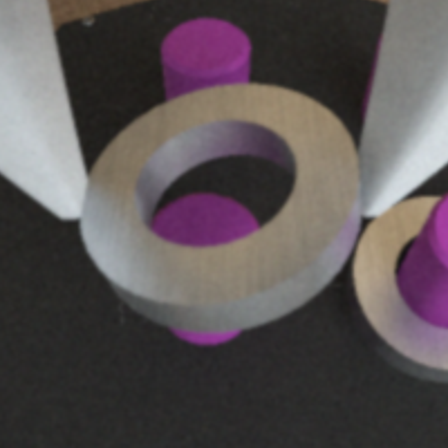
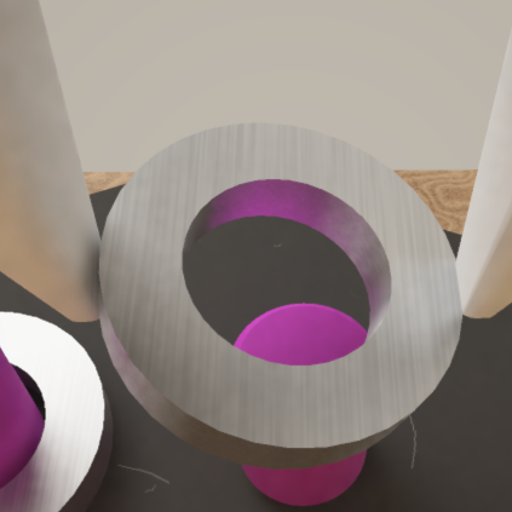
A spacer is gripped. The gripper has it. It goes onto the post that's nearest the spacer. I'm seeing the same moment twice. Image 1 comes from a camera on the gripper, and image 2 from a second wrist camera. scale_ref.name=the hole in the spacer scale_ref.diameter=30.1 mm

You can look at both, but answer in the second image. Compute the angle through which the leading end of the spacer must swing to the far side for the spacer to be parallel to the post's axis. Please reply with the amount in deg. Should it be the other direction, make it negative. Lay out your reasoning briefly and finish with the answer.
Leading end at (275, 298)
10 mm back along its center line: (289, 265)
If it were straight, that would be at (274, 258)
The difference has a component of 5.4 px to the near side
At about 5.71 px/mm, that's 5.4 / 5.71 = 0.9 mm
Its rear end leans asin(0.9 / 10) = 5° that way, so its leading end points to the far side
Answer: -5
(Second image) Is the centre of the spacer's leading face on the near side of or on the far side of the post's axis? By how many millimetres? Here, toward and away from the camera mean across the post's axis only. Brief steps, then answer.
The second image: leading end at (275, 298), post at (305, 362)
The first image: leading end at (225, 211), post at (203, 237)
Let g be the gap along the axis, d the offset away from the second image's camera, and s the offset to the right in the second image
s ≈ -4.9 mm
In the second image it looks 9.4 mm out along the axis: 0.49 g + 0.87 d + 0.03 s = 9.4
In the first image it looks 4.7 mm out along the axis: 0.51 g - 0.86 d + 0.07 s = 4.7
Solving: g = 14.6 mm, d = 2.8 mm
Answer: far side, 2.8 mm
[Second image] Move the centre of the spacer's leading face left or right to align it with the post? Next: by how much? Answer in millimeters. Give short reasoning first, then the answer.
Leading end at (275, 298), post at (305, 362)
Gap along the axis ≈ 14.7 mm
Pushed straight on, it lands at (276, 347)
Its miss has a component of 29.4 px left
Scale that way ≈ 6.04 px/mm
Offset = 29.4 / 6.04 = 4.9 mm
Answer: right, 4.9 mm
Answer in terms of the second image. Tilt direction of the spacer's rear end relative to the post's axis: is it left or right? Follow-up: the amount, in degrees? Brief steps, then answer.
Leading end at (275, 298)
10 mm back along its center line: (289, 265)
If it were straight, that would be at (274, 258)
The difference has a component of 15.8 px right
At about 7.13 px/mm, that's 15.8 / 7.13 = 2.2 mm
Its rear end leans asin(2.2 / 10) = 13° that way, so its leading end points left
Answer: right, 13 degrees
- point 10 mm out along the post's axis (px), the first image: (201, 212)
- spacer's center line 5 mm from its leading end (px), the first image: (219, 195)
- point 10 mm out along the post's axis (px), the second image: (306, 330)
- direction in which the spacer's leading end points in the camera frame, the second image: [-0.23, 0.51, 0.83]
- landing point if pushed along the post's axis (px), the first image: (225, 249)
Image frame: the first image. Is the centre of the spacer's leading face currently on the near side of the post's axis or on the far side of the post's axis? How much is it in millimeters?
near side, 3.0 mm
